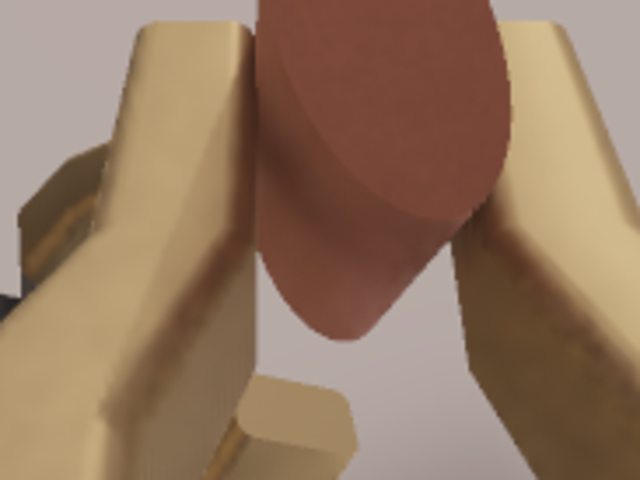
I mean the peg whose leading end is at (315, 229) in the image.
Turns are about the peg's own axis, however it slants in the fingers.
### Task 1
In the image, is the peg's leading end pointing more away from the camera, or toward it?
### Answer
Away

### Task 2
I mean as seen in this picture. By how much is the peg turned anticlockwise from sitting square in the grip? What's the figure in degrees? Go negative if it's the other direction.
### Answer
20

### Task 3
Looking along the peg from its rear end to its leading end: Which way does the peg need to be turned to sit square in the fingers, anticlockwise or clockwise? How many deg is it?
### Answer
Clockwise, 20 degrees
